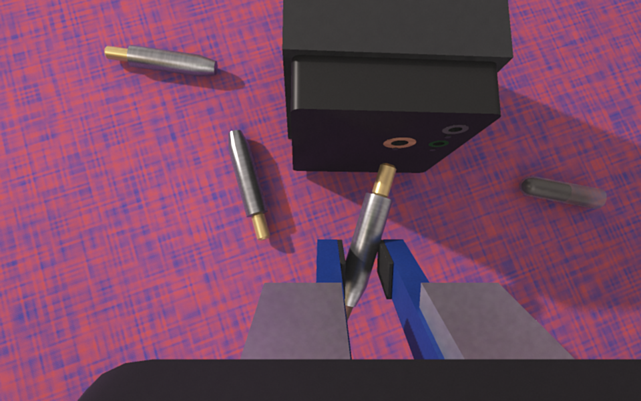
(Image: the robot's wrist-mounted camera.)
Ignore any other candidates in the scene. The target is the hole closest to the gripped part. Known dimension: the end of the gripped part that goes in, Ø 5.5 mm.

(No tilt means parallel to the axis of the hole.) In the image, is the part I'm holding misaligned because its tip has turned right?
Yes
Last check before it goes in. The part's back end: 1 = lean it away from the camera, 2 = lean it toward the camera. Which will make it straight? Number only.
2
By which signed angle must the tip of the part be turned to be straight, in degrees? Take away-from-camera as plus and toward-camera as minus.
+6°
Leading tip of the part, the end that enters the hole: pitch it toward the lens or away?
Away
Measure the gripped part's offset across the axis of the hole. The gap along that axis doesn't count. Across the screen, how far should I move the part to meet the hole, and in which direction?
3.7 mm to the right
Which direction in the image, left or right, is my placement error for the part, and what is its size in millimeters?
Left, 3.7 mm
